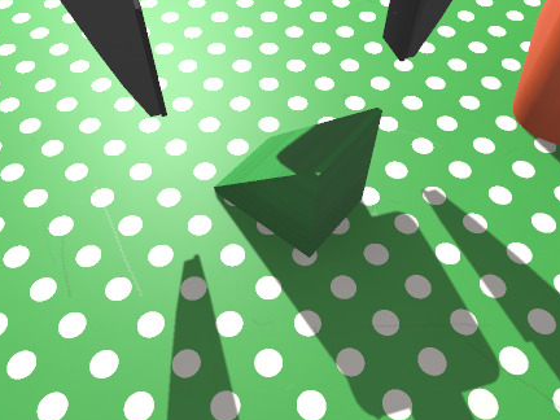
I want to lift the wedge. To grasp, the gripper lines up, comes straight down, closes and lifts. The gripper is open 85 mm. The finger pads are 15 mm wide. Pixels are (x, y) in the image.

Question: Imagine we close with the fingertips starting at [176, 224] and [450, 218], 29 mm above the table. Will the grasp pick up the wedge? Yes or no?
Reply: No
